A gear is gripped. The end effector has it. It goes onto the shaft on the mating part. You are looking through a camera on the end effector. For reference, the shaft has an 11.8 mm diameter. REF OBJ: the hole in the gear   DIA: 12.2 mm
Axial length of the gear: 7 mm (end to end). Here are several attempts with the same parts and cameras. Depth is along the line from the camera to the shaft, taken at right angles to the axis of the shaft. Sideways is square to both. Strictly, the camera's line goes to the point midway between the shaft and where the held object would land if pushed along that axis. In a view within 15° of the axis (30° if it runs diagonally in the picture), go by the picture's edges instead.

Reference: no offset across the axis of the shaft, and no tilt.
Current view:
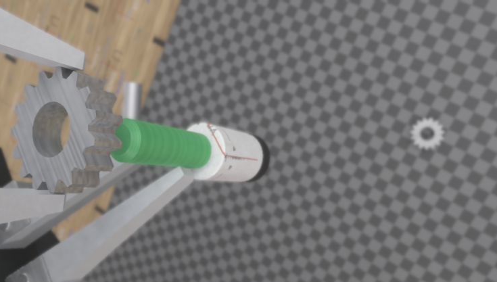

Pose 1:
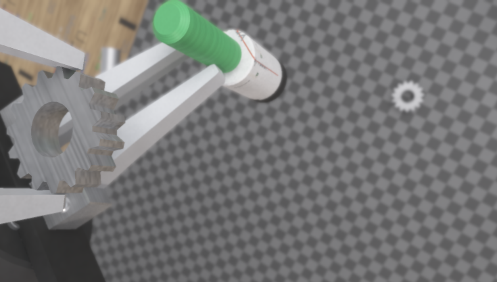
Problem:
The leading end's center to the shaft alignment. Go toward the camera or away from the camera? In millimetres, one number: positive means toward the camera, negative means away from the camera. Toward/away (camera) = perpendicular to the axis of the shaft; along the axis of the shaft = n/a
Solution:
0.2
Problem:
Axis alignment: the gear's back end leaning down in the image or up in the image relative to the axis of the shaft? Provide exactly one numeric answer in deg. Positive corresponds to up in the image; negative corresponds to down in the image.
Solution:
0
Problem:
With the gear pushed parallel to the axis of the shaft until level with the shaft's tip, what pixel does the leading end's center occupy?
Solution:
(126, 140)
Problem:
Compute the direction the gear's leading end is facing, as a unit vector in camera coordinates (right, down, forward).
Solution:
[0.37, 0.05, 0.93]
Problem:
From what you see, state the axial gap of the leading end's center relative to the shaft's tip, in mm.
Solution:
17.0 mm

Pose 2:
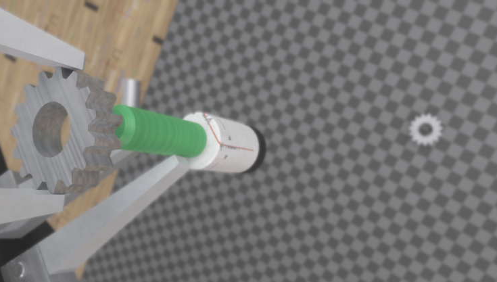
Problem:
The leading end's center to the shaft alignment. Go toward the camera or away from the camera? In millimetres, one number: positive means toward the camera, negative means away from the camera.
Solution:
-1.8
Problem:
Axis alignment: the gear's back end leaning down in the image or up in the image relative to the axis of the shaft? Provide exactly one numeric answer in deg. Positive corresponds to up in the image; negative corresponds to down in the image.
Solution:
0
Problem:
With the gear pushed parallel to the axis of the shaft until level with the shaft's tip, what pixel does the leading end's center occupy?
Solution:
(116, 139)
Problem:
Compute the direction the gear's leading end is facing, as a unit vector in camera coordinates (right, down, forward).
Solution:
[0.45, 0.06, 0.89]
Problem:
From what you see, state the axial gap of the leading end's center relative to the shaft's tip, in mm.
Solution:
11.5 mm

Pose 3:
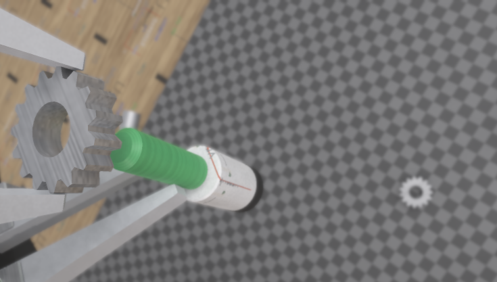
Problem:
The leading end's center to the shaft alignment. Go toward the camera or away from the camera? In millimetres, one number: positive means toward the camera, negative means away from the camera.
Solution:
-0.1
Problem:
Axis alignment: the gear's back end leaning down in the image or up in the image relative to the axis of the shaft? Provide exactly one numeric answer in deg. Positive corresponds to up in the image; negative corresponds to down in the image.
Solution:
-9
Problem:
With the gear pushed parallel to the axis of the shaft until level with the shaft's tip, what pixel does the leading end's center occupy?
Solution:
(119, 147)
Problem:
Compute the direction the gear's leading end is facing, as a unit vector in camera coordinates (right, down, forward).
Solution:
[0.45, 0.06, 0.89]
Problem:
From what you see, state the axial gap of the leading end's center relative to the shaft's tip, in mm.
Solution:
13.3 mm

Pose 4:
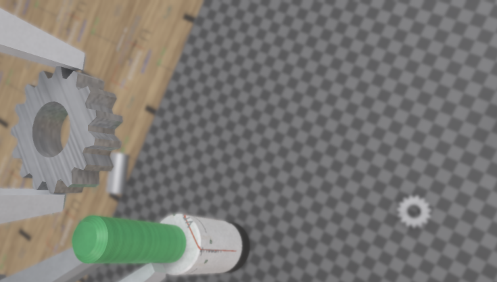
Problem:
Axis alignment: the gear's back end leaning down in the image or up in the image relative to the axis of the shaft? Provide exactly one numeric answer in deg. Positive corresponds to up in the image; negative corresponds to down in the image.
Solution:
-8
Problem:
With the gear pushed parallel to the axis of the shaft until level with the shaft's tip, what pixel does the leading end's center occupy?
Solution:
(105, 142)
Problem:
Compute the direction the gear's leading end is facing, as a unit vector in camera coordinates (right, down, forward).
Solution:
[0.45, 0.06, 0.89]
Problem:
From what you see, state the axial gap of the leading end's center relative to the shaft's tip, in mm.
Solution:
8.3 mm

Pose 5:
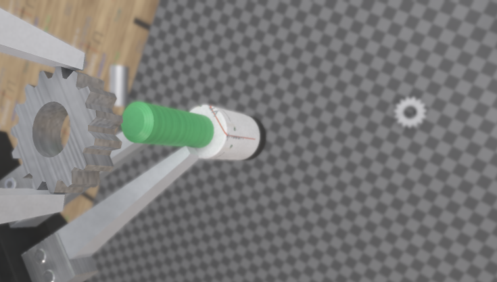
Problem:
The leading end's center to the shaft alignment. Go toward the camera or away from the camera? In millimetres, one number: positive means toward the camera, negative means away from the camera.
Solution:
-3.3
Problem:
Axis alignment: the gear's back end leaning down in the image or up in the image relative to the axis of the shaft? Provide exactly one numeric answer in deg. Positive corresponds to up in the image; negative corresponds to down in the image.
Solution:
2
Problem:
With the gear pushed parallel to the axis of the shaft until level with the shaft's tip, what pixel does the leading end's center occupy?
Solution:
(140, 139)
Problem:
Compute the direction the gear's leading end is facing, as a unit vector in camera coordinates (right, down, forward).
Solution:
[0.45, 0.06, 0.89]
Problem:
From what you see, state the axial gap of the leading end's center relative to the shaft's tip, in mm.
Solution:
20.9 mm

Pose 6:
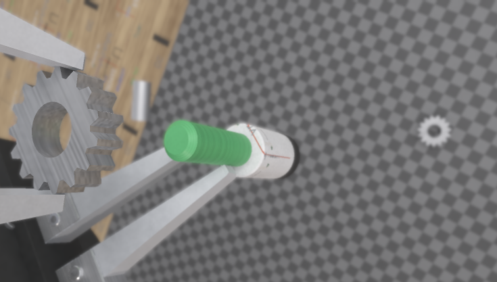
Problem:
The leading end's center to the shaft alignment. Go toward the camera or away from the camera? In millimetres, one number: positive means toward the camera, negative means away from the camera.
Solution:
7.9
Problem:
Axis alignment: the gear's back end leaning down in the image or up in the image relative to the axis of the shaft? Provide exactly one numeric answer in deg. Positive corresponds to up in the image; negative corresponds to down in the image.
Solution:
-1
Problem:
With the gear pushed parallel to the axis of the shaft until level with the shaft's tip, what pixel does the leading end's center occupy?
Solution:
(153, 143)
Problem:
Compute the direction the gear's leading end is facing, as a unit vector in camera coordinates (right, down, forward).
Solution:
[0.42, 0.02, 0.91]
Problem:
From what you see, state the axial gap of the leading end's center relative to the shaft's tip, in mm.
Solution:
25.8 mm

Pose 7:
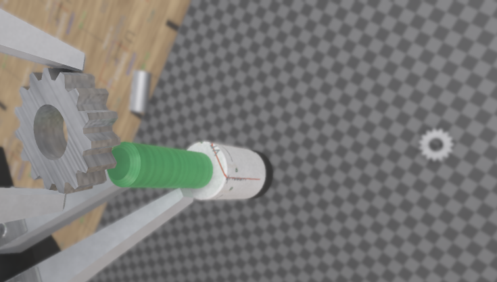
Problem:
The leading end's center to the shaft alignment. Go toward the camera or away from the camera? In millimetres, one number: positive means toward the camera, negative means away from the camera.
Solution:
1.9
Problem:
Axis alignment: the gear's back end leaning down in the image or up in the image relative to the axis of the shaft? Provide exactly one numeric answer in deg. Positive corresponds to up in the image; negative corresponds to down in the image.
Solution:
-12
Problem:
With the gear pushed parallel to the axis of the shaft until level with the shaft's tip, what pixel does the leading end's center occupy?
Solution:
(115, 135)
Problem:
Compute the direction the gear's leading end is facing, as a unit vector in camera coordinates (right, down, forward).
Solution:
[0.52, -0.14, 0.84]
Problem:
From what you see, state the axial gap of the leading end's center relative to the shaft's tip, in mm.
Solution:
10.9 mm
